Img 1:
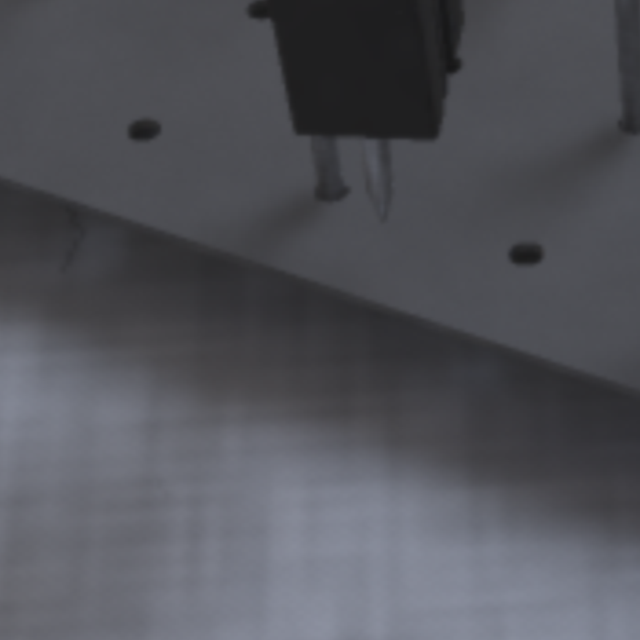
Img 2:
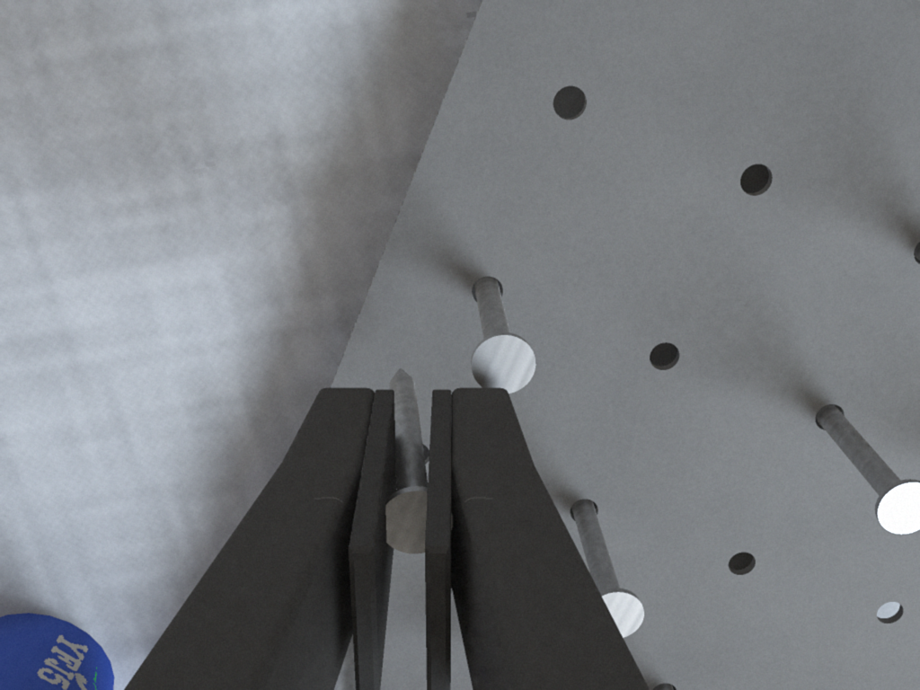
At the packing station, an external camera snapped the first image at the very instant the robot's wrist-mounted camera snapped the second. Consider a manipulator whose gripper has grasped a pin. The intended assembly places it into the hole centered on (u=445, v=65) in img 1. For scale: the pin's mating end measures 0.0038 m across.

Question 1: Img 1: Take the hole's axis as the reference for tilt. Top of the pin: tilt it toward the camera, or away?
Toward
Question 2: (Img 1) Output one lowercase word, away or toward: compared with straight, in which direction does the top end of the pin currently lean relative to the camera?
away
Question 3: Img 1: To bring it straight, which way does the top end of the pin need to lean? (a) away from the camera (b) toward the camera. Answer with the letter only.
b
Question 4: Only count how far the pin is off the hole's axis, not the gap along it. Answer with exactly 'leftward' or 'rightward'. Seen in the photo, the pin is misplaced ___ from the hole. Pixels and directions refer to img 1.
leftward
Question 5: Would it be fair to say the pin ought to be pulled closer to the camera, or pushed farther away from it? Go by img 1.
pushed
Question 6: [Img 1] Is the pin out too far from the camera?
No
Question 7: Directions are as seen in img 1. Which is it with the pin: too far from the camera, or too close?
Too close to the camera, 40.6 mm.
